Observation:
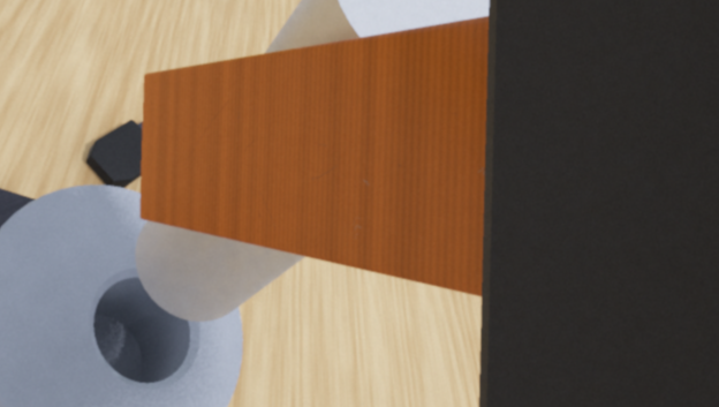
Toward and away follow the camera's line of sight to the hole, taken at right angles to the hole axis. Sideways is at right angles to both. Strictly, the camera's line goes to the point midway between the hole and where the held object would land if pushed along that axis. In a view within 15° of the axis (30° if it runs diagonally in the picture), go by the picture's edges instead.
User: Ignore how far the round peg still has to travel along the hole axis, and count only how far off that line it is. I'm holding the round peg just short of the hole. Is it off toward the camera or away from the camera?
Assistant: It's off toward the camera.
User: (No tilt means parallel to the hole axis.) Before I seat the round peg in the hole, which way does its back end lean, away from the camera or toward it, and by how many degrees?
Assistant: Toward the camera, by 11 degrees.
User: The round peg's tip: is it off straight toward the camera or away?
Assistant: Away, by 11°.
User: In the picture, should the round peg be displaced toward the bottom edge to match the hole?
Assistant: Yes
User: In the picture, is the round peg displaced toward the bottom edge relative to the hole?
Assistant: No
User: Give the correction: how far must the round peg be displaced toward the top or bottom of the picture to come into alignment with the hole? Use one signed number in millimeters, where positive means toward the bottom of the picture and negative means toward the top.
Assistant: +4.7 mm
